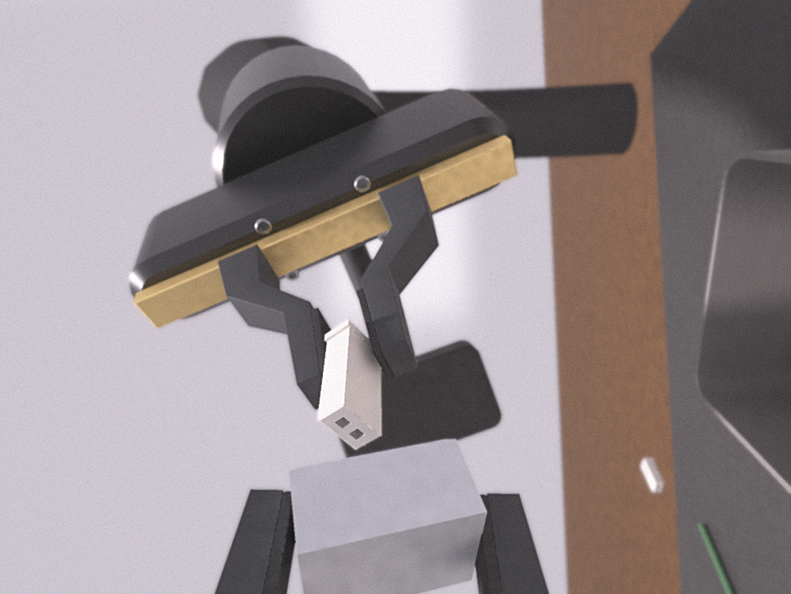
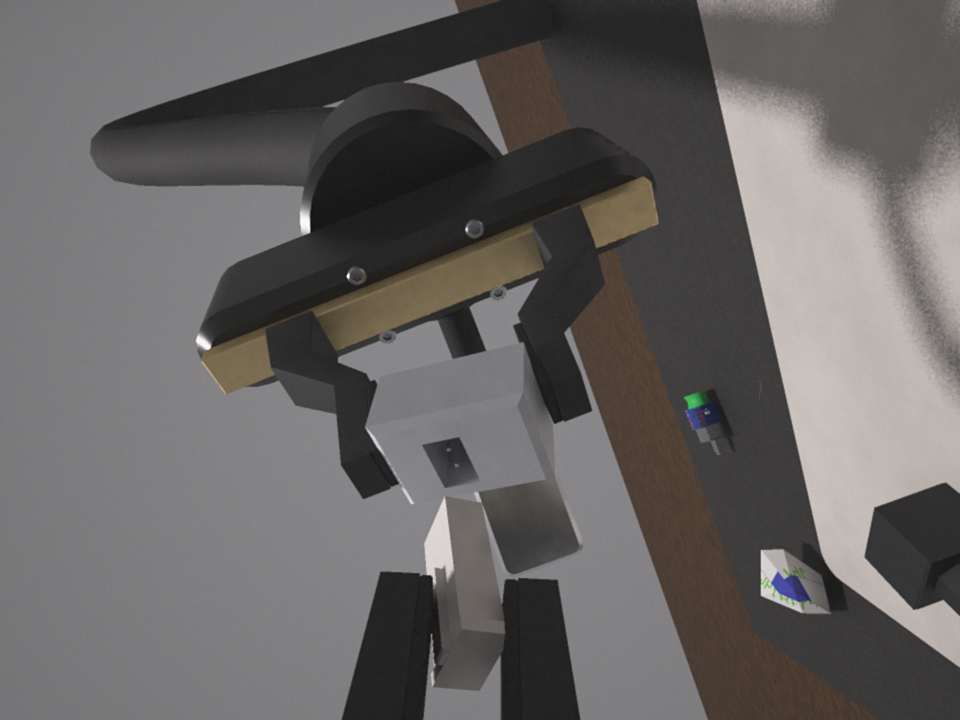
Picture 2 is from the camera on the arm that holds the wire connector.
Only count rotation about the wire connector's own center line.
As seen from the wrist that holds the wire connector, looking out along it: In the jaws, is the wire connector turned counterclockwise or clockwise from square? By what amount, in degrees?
Clockwise, 18°
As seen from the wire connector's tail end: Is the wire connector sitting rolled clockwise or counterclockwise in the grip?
Clockwise
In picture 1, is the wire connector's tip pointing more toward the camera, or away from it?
Toward
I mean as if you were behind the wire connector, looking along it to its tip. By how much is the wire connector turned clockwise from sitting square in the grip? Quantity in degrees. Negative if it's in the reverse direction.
18
